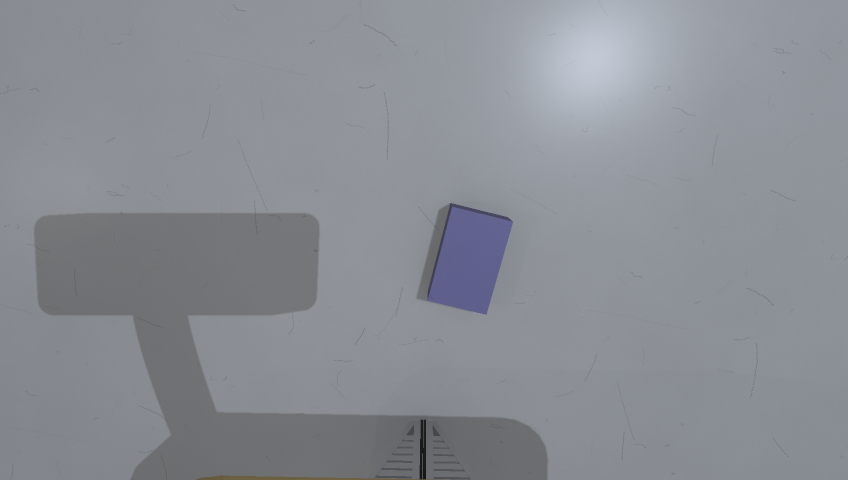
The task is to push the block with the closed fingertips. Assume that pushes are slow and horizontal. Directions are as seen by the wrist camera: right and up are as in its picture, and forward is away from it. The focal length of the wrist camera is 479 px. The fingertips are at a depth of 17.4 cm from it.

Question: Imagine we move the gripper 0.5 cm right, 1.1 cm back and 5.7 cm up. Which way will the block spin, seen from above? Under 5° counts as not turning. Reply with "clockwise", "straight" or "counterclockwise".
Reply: clockwise
